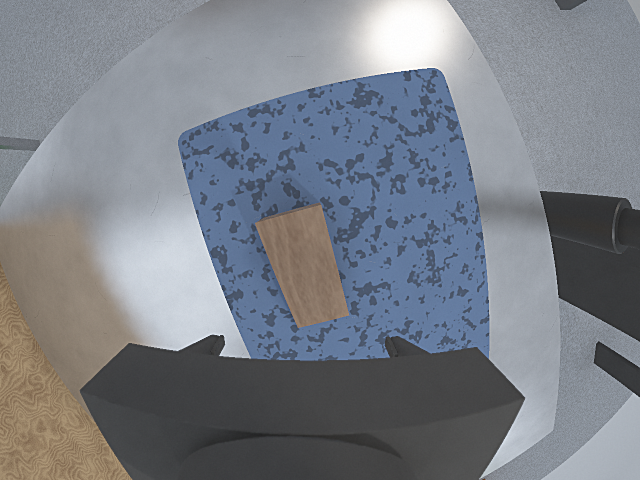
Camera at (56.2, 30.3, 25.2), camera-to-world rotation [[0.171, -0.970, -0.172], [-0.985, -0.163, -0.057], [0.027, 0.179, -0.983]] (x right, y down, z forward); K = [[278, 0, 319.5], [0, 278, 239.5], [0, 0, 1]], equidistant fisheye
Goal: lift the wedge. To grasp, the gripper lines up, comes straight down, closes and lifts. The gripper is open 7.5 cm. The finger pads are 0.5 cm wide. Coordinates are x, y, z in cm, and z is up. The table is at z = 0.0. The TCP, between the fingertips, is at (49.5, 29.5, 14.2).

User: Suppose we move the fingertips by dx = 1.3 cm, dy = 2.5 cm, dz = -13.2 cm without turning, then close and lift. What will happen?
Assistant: A finger hits the wedge on the way in.

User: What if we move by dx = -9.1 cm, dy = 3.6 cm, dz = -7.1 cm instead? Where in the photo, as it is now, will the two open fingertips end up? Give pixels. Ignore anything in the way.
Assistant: (205, 376) and (292, 383)

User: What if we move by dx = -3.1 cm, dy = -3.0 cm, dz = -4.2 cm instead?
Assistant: (285, 355) and (399, 352)
